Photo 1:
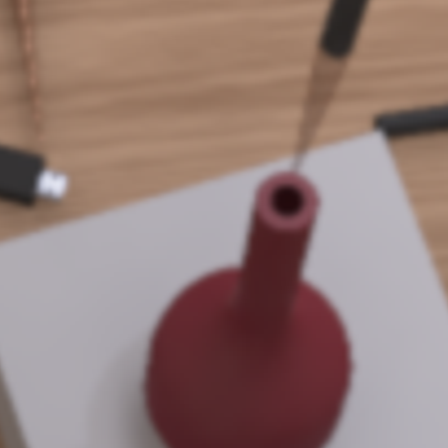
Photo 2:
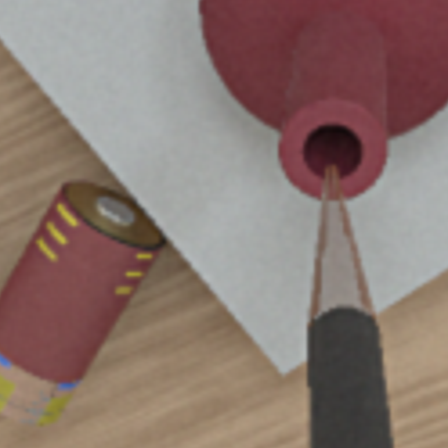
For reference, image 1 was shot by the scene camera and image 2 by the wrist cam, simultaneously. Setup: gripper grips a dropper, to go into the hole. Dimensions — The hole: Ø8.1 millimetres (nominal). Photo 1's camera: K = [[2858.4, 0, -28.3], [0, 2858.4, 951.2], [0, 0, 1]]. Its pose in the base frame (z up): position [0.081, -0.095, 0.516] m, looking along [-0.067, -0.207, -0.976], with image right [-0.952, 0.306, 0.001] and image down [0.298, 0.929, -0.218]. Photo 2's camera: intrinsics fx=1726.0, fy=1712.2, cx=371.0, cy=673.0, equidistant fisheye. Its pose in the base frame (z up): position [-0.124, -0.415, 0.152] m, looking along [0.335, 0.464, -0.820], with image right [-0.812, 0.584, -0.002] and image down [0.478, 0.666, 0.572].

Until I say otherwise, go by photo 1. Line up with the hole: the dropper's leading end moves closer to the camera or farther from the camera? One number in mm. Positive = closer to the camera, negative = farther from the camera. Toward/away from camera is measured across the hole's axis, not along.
1.2

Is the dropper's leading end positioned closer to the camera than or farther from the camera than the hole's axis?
Farther

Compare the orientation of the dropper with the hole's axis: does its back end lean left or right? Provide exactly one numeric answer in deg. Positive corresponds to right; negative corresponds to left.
3
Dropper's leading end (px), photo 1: x=294, y=169
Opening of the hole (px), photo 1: x=287, y=200
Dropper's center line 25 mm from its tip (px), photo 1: x=313, y=114
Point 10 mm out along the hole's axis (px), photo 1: x=292, y=179
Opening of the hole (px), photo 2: x=332, y=151
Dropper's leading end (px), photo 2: x=330, y=170
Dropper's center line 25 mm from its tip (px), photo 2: x=336, y=237
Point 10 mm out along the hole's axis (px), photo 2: x=331, y=174
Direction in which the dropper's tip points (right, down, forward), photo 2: [-0.04, -0.57, 0.82]
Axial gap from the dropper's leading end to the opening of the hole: 11.9 mm
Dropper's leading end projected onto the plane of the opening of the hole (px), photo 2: x=333, y=143
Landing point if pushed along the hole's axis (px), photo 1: x=288, y=195

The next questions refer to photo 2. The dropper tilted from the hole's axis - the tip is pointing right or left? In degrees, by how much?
3° left

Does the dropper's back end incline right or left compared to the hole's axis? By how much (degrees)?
3° right
